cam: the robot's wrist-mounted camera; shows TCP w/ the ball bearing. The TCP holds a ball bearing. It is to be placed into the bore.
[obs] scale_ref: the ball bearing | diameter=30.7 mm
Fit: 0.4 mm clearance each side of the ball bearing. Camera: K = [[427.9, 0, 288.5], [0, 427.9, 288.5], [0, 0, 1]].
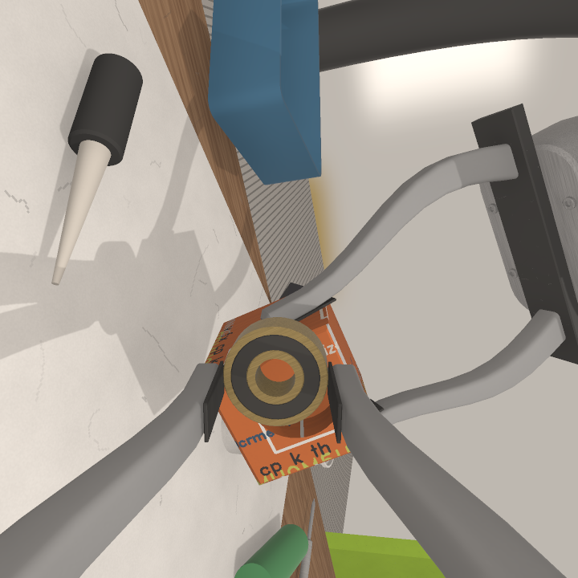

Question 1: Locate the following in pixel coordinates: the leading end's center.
[278, 364]

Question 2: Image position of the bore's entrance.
[295, 397]

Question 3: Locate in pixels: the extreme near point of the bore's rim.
[297, 354]

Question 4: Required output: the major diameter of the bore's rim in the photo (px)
94 px

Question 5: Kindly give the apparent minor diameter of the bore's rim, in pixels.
83 px

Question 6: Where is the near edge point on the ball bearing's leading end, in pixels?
[280, 317]

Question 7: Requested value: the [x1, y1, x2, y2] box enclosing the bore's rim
[248, 354, 342, 437]

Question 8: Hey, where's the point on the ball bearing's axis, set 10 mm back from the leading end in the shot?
[275, 376]

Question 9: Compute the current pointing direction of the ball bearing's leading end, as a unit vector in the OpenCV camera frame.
[0.06, -0.19, 0.98]

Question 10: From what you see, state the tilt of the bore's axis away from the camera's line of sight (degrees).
30 degrees

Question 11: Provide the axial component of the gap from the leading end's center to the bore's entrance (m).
0.0043 m

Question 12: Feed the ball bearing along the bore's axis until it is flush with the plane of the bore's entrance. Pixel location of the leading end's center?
[278, 358]

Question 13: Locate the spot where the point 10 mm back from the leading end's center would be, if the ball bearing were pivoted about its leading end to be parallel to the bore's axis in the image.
[276, 379]

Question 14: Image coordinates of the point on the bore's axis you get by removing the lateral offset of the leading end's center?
[295, 404]

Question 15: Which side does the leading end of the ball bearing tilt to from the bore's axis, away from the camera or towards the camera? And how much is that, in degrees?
away, 5 degrees

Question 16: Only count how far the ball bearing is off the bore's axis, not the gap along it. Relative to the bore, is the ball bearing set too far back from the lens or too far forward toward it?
Too far forward toward the lens, 13.9 mm.

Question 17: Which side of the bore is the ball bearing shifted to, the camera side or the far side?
The camera side, 13.9 mm.

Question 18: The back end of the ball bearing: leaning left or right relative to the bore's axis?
left

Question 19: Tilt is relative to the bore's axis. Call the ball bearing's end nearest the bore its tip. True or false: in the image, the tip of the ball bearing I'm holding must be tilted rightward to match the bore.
False
